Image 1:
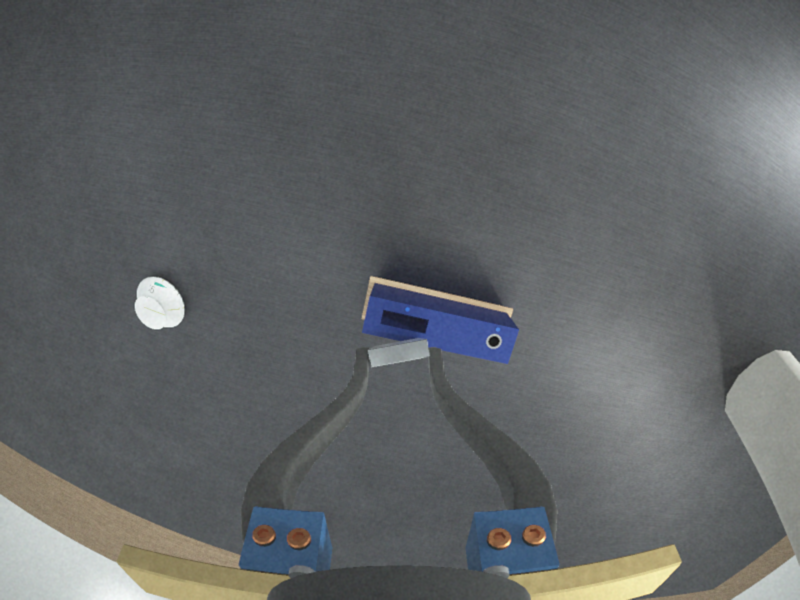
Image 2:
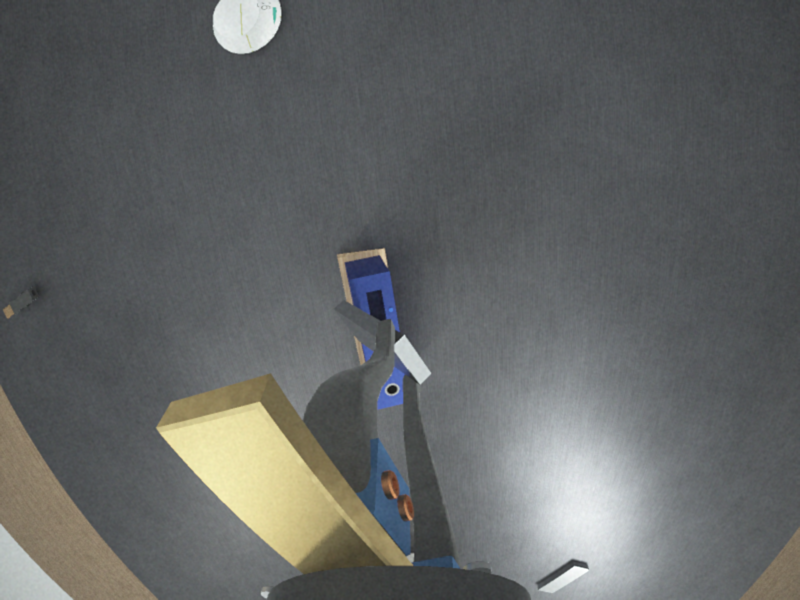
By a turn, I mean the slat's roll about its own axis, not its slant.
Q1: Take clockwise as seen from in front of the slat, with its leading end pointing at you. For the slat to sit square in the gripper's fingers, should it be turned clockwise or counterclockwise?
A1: Counterclockwise
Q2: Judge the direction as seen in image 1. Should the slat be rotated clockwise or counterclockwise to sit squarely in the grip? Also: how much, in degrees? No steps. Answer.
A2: Clockwise, 10°
